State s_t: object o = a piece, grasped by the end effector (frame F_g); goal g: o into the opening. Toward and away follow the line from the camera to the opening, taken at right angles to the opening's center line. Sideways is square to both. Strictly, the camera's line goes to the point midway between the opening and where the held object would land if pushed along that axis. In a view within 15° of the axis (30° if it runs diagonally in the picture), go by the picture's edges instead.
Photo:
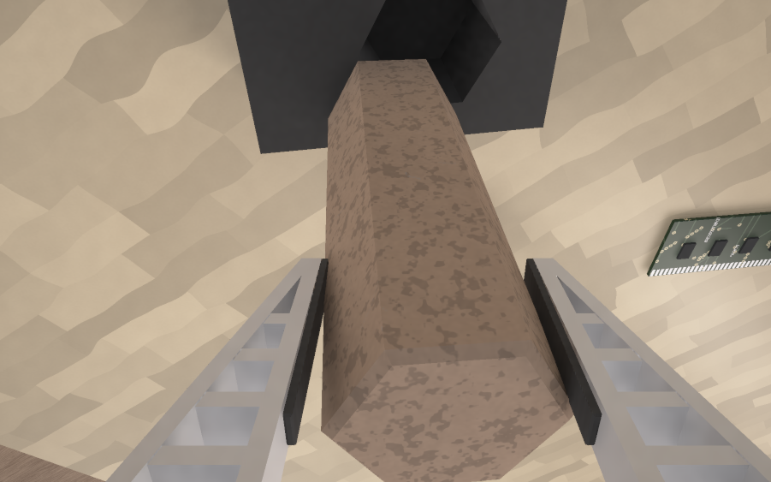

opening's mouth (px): [431, 47]
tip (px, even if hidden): [392, 113]
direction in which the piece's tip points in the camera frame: [-0.09, -0.62, 0.78]
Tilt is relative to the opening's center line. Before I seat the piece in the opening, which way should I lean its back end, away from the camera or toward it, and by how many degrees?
Away from the camera, by 6 degrees.
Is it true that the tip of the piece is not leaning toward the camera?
Yes
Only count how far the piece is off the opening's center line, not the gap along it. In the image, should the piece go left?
No
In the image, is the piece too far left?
Yes
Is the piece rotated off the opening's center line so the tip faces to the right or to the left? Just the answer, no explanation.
right
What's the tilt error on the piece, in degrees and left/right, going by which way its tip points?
2° right
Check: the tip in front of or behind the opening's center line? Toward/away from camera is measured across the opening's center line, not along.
behind
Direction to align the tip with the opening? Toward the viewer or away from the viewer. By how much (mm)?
9.5 mm toward
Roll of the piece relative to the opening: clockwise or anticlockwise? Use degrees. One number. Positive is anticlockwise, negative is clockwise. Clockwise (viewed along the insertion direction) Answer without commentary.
-1
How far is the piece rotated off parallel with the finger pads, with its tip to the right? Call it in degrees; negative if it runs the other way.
-5
